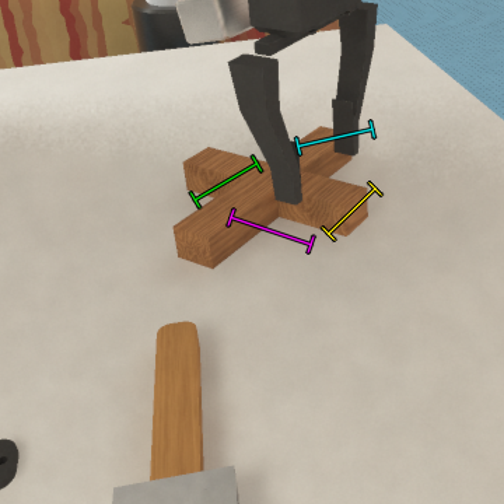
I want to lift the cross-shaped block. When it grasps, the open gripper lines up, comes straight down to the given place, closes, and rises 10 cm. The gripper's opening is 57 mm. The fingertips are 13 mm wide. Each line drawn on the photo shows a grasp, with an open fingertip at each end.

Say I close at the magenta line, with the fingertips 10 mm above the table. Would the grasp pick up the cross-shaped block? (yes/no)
no
